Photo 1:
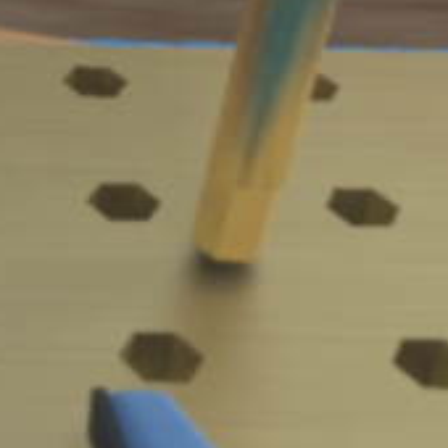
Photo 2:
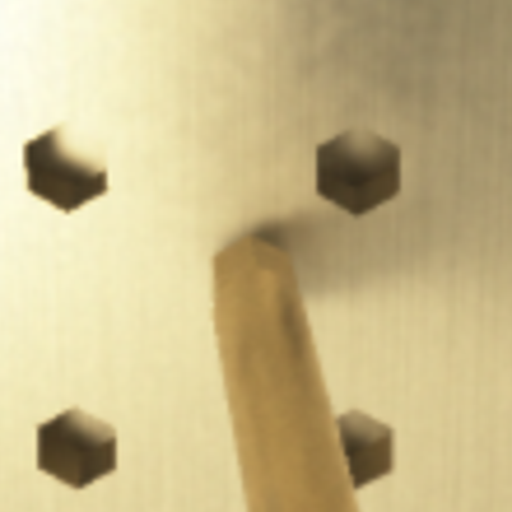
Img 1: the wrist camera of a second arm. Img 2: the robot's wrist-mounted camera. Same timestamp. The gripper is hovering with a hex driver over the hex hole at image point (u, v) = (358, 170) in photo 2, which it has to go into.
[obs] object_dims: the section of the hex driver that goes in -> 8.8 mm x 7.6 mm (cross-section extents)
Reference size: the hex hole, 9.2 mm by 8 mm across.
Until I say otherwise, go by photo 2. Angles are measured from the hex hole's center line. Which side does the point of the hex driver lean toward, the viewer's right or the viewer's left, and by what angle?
The viewer's left, 5°

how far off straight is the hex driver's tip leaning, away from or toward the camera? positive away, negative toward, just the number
-4°

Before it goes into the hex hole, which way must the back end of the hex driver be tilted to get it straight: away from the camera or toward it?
The back end must be tilted 4° toward the camera.

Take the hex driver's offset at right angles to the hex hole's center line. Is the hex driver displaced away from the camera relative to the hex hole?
Yes

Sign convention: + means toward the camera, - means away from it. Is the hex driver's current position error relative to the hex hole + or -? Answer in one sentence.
The error is -.

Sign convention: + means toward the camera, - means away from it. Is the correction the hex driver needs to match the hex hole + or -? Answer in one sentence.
The correction is +.

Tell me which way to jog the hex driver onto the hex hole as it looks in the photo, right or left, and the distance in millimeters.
Right, 10.6 millimeters
